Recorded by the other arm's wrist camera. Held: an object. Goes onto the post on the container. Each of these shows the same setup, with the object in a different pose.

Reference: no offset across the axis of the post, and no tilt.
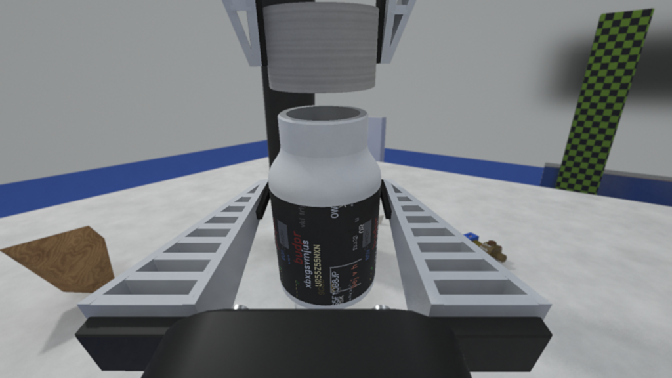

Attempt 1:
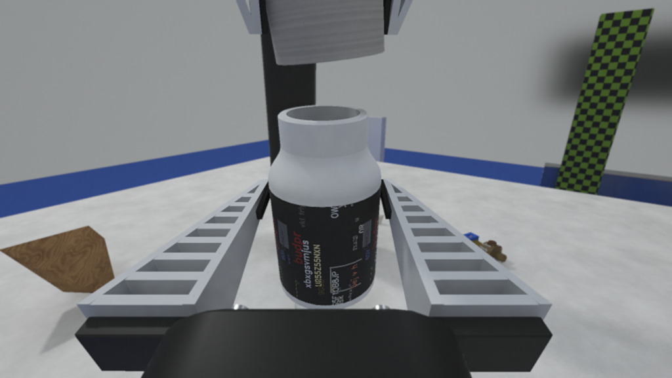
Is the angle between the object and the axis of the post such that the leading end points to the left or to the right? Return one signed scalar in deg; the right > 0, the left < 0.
6
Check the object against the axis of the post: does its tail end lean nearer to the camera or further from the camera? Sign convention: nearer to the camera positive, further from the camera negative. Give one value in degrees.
2
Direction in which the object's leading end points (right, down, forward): [0.11, 0.88, 0.47]

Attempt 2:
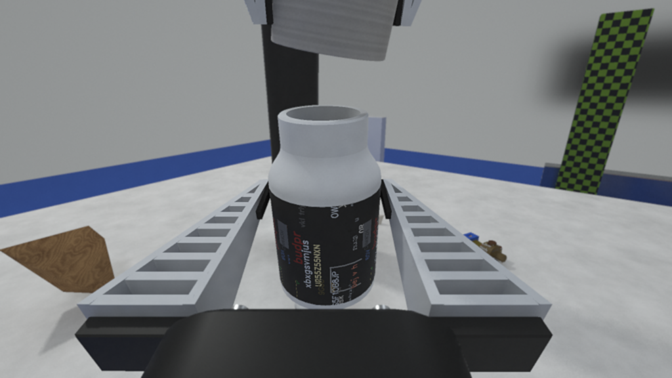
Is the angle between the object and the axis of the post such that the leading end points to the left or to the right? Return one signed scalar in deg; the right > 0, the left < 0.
-9
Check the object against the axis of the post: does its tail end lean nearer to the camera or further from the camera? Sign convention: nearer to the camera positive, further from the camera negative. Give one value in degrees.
4
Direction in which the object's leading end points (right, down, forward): [-0.16, 0.86, 0.49]

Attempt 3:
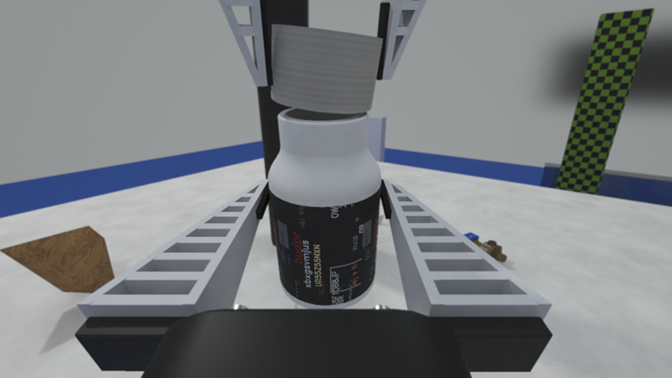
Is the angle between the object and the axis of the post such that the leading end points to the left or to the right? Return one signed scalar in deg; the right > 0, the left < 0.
-7
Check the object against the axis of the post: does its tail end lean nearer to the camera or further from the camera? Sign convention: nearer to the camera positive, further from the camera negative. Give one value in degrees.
1
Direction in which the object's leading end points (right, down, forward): [-0.11, 0.89, 0.45]

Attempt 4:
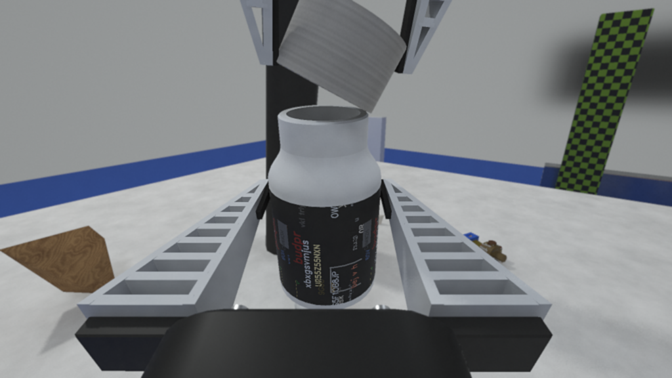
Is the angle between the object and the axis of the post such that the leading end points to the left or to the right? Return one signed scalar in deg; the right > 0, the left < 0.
-28
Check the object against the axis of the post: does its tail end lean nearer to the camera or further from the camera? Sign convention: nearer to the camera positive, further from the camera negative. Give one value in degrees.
-6
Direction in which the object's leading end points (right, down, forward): [-0.46, 0.84, 0.28]

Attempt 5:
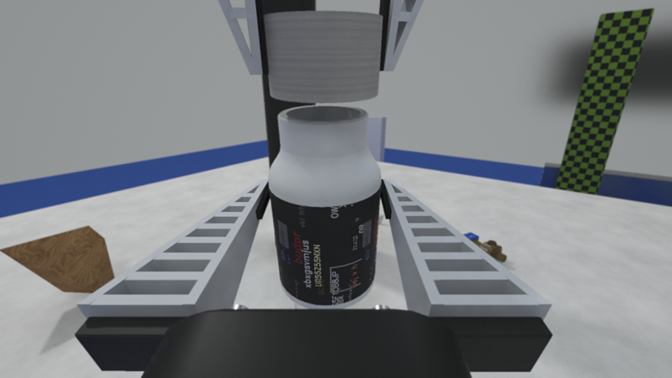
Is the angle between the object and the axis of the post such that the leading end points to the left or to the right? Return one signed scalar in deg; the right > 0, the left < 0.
0
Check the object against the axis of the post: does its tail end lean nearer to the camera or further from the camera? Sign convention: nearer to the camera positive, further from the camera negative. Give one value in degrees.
0
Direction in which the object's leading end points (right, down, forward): [0.00, 0.90, 0.44]

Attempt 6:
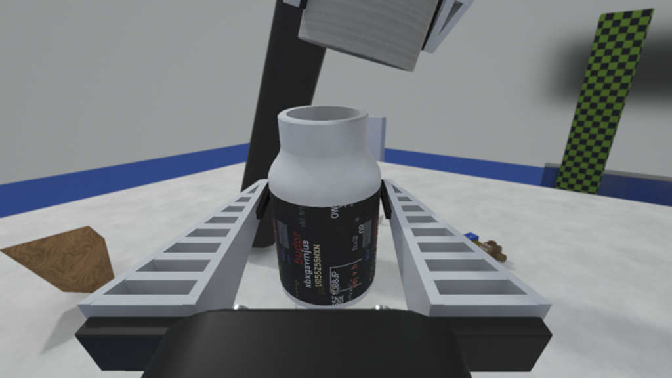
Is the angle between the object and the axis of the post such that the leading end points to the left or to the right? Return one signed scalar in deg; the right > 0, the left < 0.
-16
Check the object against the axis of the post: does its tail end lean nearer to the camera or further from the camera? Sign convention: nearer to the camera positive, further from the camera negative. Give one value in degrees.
-2
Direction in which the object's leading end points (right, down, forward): [-0.26, 0.88, 0.39]

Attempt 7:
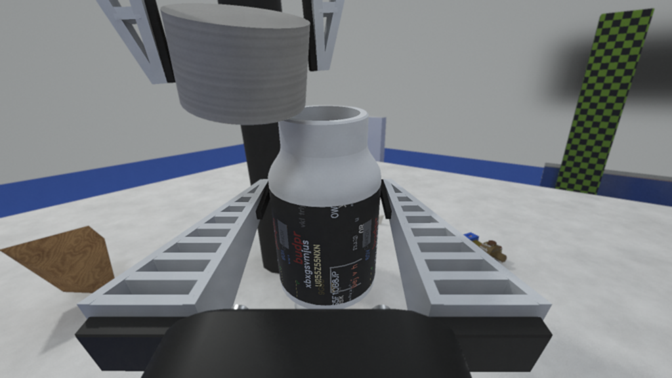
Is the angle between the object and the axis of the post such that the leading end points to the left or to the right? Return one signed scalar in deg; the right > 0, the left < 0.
-5
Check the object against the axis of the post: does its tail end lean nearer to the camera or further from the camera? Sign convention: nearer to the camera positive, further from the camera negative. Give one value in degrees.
12
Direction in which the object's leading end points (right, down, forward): [-0.12, 0.80, 0.59]
